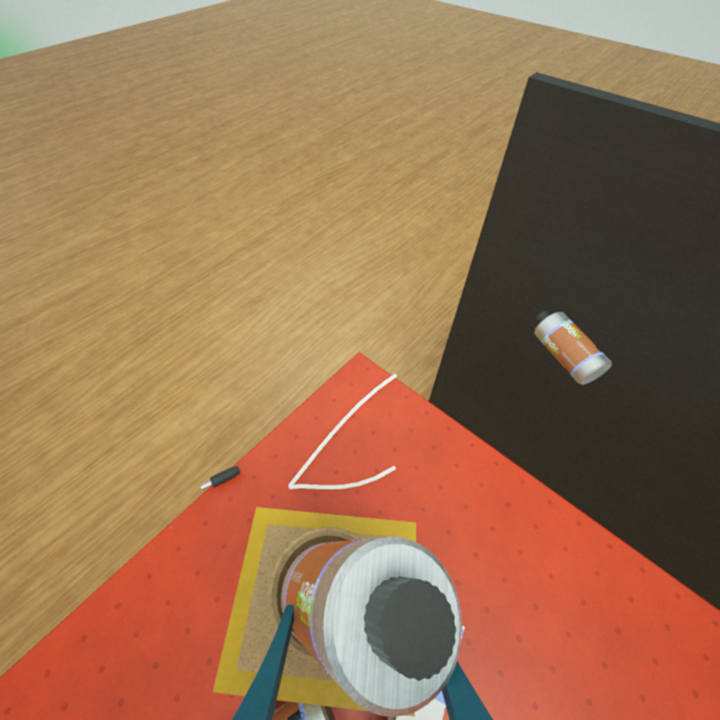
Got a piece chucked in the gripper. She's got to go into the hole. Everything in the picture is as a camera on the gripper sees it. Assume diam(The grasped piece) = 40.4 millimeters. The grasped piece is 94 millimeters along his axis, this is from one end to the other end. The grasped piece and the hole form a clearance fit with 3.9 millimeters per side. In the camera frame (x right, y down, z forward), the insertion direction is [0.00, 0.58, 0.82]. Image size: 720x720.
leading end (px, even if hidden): (325, 592)
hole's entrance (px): (326, 589)
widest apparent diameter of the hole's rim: 118 px
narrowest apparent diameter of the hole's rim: 100 px
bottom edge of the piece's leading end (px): (322, 642)
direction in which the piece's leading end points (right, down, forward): [-0.31, 0.43, 0.85]
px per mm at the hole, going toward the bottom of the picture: 2.4
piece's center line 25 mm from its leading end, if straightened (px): (321, 587)
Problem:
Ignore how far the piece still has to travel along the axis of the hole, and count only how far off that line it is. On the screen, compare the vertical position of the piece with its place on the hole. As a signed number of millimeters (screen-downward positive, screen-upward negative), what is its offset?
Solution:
+2 mm
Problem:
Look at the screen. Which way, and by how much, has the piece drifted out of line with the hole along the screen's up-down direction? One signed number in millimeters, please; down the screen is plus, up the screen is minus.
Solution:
+2 mm
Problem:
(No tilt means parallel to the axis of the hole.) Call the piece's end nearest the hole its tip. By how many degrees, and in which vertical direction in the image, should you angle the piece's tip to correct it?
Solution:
7.8° down
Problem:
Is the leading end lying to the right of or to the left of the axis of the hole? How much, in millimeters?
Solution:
1 mm right
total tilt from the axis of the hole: 19.8°
